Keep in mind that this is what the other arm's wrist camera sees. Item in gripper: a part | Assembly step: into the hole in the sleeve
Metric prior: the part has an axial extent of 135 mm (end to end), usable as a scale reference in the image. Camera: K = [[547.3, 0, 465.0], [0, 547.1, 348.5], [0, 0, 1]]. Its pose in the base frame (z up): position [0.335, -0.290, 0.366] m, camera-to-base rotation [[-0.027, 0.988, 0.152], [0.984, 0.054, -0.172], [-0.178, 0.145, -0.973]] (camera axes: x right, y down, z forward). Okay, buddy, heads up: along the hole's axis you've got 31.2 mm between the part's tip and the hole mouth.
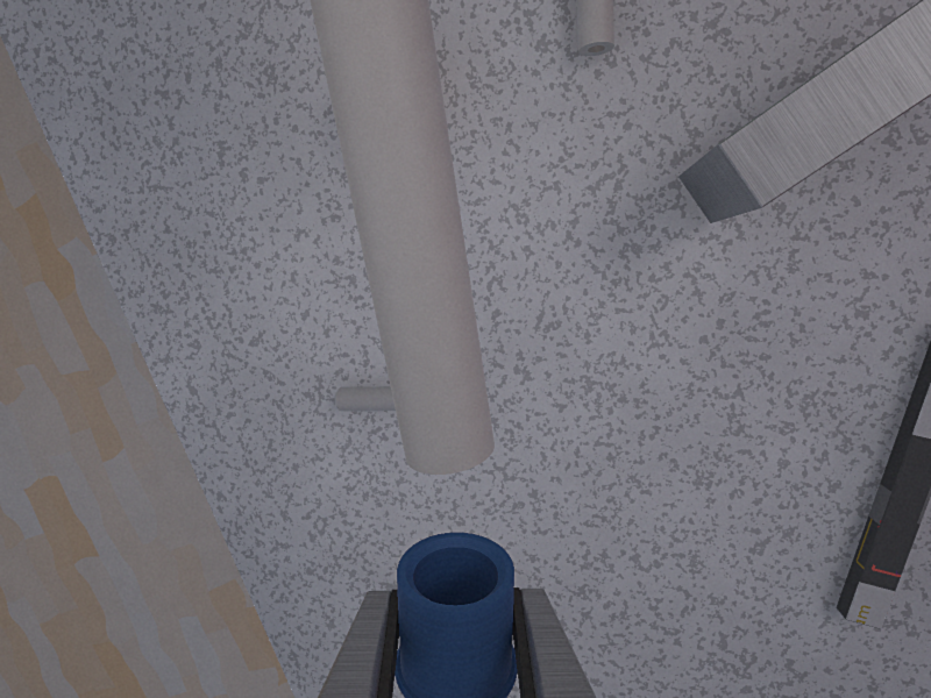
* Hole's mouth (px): [455, 568]
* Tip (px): [450, 450]
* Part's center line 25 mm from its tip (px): [429, 334]
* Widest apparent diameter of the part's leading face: 90 px
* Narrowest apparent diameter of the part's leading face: 43 px
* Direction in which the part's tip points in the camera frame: [0.15, 0.94, 0.32]
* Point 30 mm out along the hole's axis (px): [455, 448]
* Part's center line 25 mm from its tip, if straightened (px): [449, 332]

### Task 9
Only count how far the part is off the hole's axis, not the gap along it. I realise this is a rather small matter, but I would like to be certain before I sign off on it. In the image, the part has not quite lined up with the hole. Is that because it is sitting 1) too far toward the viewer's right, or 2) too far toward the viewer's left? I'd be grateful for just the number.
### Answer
2

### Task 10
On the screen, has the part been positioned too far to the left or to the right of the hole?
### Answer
It has been positioned too far to the left.

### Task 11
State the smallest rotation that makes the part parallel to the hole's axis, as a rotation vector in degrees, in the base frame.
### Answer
[-1, -3, -8]

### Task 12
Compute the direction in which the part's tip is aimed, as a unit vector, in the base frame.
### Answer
[0.97, 0.14, -0.20]

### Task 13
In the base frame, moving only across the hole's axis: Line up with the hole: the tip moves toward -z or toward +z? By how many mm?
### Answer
3.0 mm -z

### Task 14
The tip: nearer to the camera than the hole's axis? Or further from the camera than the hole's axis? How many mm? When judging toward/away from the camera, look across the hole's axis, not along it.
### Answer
2.9 mm nearer

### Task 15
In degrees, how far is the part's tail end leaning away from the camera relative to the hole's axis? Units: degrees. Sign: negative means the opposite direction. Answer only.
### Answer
-1

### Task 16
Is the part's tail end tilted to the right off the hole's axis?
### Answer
No

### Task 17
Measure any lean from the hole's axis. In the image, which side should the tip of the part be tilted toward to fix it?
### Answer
Left
